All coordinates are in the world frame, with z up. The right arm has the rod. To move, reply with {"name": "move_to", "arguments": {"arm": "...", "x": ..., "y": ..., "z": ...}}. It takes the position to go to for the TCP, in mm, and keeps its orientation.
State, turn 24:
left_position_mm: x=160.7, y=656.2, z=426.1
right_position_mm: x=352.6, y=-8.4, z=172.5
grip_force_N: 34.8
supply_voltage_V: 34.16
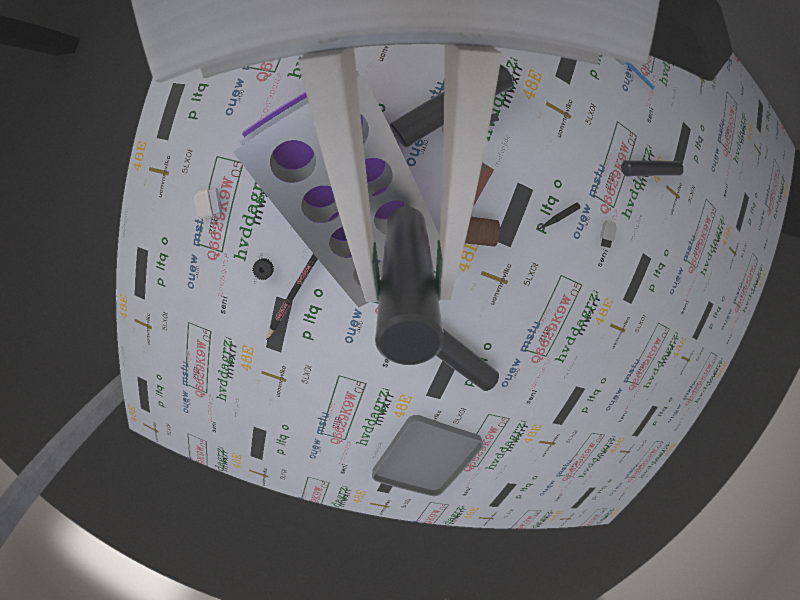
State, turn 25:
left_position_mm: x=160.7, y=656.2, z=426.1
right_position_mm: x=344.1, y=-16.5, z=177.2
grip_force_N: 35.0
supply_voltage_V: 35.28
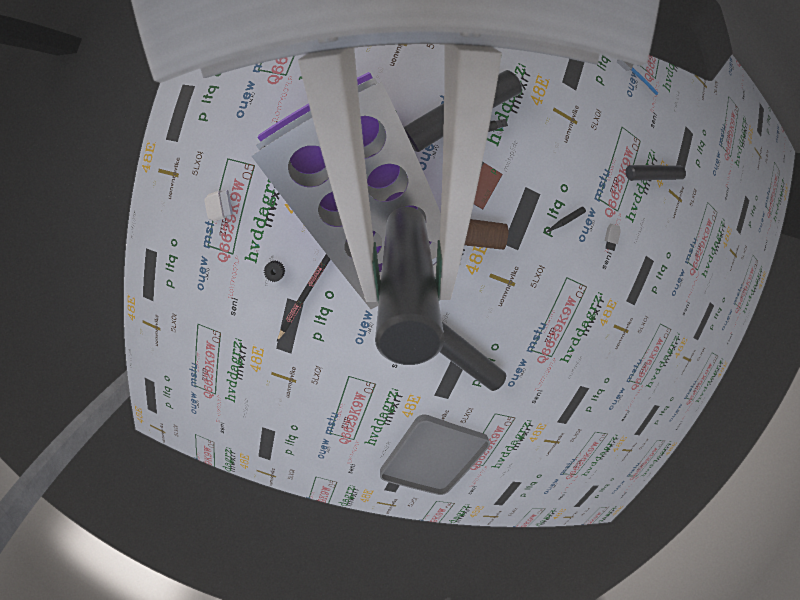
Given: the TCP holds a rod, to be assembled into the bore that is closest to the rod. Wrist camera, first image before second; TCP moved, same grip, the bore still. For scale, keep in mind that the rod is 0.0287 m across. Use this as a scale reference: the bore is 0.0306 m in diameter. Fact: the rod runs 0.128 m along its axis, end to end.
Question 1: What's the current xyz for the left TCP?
x=160.7, y=656.2, z=426.1
